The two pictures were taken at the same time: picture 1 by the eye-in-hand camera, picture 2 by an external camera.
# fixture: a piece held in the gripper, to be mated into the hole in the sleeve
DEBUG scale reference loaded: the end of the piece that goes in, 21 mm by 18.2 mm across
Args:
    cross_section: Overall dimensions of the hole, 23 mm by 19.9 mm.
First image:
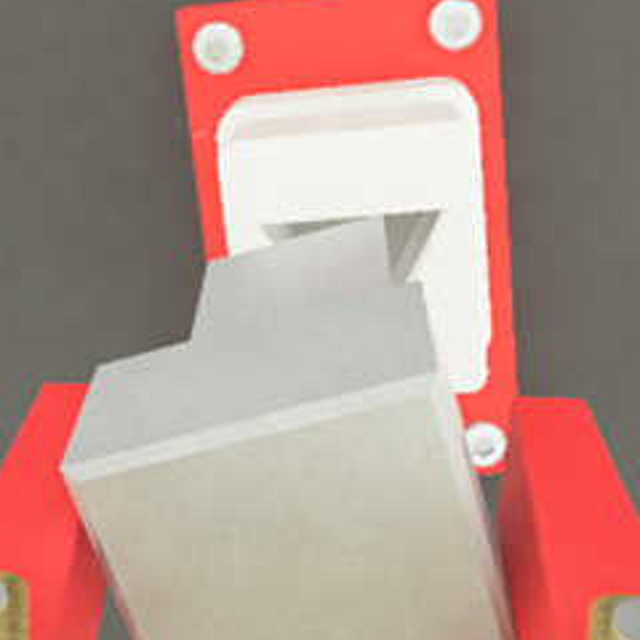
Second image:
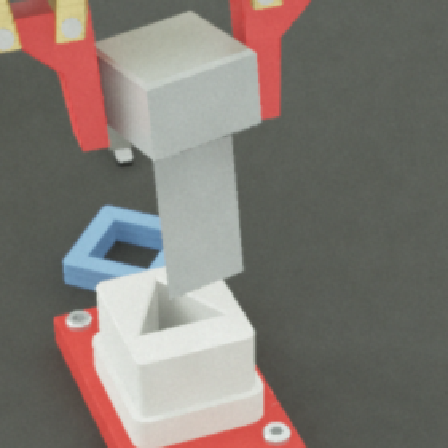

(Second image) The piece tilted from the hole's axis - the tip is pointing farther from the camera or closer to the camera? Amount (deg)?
5° closer

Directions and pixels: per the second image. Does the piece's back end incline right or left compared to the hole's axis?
left

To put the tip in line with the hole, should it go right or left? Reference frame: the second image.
left

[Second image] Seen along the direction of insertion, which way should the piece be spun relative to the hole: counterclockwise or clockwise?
It should be spun clockwise.

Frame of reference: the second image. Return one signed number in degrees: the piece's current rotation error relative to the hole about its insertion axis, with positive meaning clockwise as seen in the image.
-11

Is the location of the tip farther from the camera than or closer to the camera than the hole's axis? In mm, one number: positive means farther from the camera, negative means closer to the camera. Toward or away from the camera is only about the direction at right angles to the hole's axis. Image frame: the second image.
0
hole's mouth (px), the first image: [354, 270]
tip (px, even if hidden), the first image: [309, 281]
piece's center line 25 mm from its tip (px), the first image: [307, 373]
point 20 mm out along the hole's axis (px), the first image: [352, 318]
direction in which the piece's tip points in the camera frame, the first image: [0.05, -0.40, 0.92]
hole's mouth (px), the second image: [174, 308]
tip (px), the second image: [194, 278]
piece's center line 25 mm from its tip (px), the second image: [184, 188]
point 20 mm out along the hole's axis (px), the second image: [171, 243]
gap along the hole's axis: 9 mm
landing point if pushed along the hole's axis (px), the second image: [195, 307]
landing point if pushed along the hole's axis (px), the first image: [312, 261]

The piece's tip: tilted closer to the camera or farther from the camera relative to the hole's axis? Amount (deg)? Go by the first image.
6° closer

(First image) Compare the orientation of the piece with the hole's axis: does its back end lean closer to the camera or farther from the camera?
farther
